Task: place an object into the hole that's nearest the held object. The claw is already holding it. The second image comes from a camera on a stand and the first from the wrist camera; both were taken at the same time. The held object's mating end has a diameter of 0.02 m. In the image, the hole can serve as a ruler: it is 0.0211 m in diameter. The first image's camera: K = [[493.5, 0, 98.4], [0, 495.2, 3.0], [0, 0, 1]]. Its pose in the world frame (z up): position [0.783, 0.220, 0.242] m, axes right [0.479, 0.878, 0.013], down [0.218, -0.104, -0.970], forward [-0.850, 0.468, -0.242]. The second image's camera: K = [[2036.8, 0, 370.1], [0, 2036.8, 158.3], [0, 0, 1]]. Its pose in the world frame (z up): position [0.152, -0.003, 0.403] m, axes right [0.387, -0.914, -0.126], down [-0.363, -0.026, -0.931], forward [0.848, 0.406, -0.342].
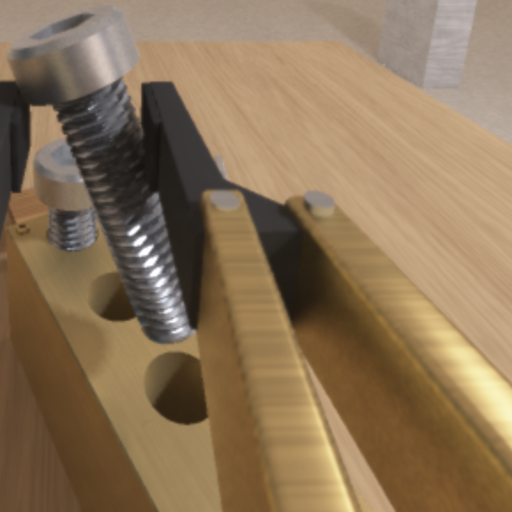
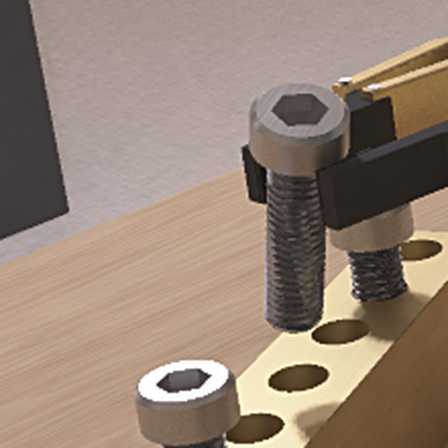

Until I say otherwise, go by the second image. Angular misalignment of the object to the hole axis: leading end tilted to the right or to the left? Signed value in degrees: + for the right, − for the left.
-8
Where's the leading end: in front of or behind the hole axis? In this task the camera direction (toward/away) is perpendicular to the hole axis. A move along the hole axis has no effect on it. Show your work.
The second image: leading end at (293, 314), hole at (298, 378)
The first image: leading end at (174, 315), hole at (180, 385)
Let g be the gap along the axis, d the offset away from the second image's camera, and s the offset to the right in the second image
s ≈ 1.6 mm
In the second image it looks 20.9 mm out along the axis: 0.9 g + 0.43 d = 20.9
In the first image it looks -3.0 mm across the axis (right is positive): 0.94 d - 0.34 s = -3.0
Solving: g = 24.5 mm, d = -2.6 mm
Answer: in front
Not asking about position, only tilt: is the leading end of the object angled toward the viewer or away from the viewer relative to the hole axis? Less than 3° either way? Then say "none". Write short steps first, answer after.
If it were straight, the object would be seen about 66° from end-on
It's seen about 46° from end-on
Its top leans 66 - 46 = 20° toward the viewer, so its leading end points away from the viewer
Answer: away
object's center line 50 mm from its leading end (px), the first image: (112, 154)
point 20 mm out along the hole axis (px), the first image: (184, 328)
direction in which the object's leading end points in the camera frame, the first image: [0.35, 0.93, 0.16]
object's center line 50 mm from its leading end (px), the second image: (297, 199)
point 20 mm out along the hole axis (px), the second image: (290, 324)
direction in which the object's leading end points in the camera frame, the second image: [-0.05, 0.77, 0.63]
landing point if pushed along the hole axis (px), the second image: (303, 380)
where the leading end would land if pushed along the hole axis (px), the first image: (169, 385)
